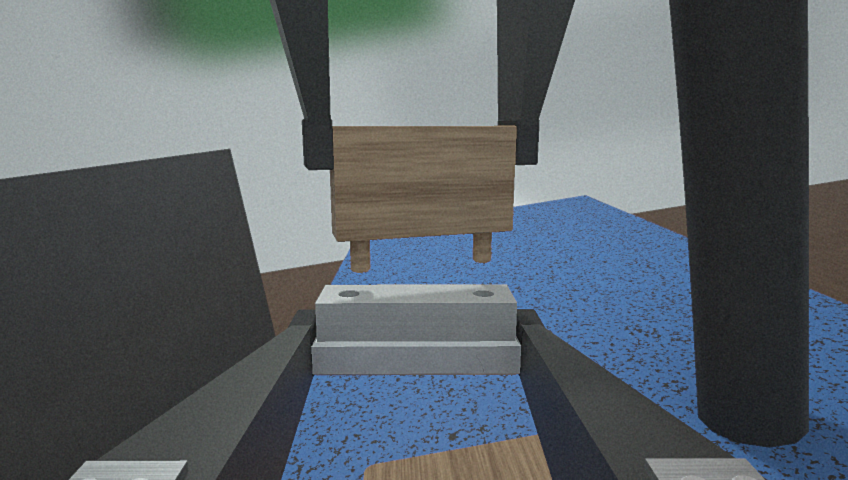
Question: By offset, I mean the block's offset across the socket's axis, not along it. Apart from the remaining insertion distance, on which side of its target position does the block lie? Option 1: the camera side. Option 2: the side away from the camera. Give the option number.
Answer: 2
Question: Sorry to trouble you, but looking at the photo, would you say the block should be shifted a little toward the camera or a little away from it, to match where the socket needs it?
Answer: toward
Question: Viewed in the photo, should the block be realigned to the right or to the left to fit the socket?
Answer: Left
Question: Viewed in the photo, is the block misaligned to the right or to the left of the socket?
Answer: Right
